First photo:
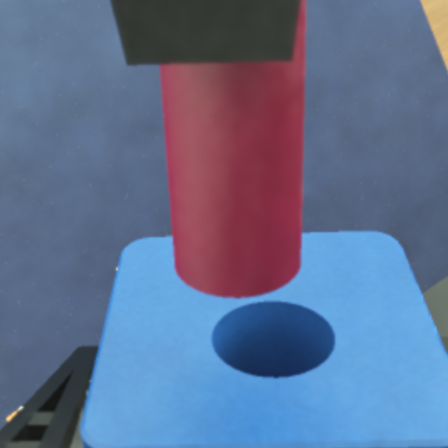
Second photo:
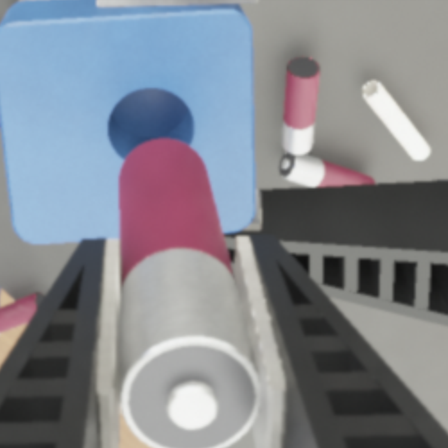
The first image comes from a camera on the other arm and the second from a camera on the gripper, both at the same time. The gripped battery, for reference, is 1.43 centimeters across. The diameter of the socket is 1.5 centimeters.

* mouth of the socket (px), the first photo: [273, 336]
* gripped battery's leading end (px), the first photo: [237, 263]
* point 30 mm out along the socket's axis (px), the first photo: [271, 102]
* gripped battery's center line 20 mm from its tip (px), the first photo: [233, 96]
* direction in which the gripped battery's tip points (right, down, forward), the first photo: [0.04, 0.89, 0.46]
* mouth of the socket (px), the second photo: [151, 128]
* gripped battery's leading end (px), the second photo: [163, 179]
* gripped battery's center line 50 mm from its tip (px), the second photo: [191, 400]
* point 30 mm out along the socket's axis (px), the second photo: [156, 214]
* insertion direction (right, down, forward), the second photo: [-0.02, -0.31, 0.95]
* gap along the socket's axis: 11.4 mm
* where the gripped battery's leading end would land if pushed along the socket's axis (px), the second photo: [160, 149]
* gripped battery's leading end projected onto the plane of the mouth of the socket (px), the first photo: [240, 345]

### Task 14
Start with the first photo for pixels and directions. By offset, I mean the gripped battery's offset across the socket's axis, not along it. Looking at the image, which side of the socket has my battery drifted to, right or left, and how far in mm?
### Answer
Left, 4.0 mm

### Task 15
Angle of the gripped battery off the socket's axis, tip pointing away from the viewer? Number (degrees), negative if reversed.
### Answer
1.0

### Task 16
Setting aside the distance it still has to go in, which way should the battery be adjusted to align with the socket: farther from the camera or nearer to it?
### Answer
Farther

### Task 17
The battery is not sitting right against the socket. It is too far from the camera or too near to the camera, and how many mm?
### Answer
Too near to the camera, by 1.6 mm.

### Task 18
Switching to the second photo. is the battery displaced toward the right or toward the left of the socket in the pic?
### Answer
toward the right

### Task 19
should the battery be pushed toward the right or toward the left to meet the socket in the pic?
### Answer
toward the left
